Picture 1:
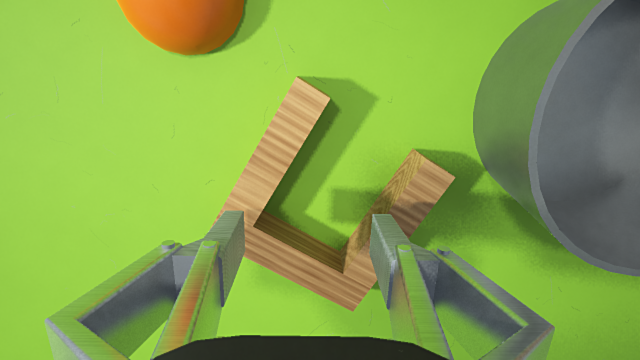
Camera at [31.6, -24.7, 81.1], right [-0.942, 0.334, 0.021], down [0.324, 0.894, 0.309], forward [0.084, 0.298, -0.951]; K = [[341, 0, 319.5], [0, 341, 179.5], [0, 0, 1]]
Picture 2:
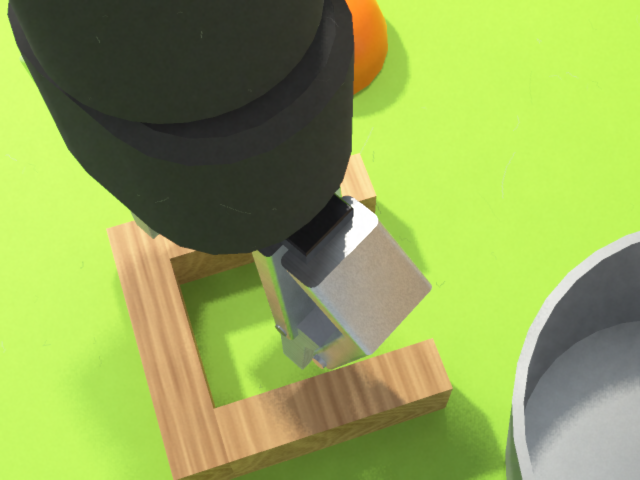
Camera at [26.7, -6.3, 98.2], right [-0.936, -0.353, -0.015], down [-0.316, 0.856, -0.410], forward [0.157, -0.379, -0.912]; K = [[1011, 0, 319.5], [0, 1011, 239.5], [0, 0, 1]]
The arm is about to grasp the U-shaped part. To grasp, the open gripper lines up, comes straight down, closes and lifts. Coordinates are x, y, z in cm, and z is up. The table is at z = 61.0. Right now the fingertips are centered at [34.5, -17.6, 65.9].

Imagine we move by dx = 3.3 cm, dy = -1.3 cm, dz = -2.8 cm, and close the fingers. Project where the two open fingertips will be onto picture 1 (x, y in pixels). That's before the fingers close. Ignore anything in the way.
[191, 207] and [301, 209]

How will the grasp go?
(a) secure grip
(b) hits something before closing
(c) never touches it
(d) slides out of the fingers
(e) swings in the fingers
a
